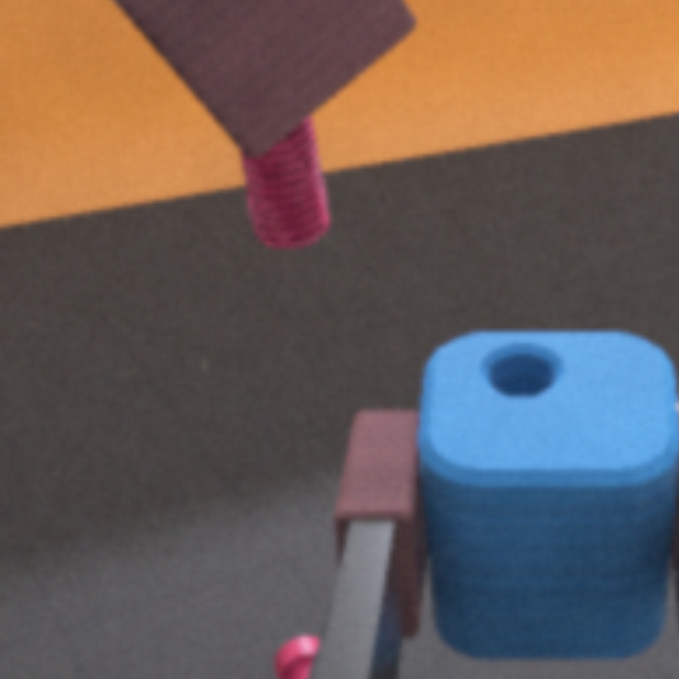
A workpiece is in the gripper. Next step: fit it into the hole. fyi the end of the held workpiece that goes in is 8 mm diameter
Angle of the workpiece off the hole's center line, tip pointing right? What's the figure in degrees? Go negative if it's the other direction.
2

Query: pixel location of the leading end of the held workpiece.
(292, 227)

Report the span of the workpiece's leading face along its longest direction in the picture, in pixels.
74 px

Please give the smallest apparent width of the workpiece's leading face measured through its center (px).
42 px

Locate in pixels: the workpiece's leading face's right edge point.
(329, 224)

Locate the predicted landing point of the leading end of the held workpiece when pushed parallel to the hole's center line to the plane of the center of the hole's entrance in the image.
(321, 433)

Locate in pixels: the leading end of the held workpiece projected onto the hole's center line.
(518, 167)

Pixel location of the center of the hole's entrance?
(522, 369)

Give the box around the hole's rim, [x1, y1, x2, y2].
[487, 347, 556, 392]

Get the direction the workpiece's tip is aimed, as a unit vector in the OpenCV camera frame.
[0.03, 0.75, 0.66]

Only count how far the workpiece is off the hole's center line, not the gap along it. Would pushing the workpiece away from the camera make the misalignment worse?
No

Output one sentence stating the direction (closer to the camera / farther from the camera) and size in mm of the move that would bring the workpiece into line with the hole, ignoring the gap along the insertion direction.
Move it 9 mm farther from the camera.

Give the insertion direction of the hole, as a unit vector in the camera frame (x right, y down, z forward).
[0.00, 0.76, 0.65]
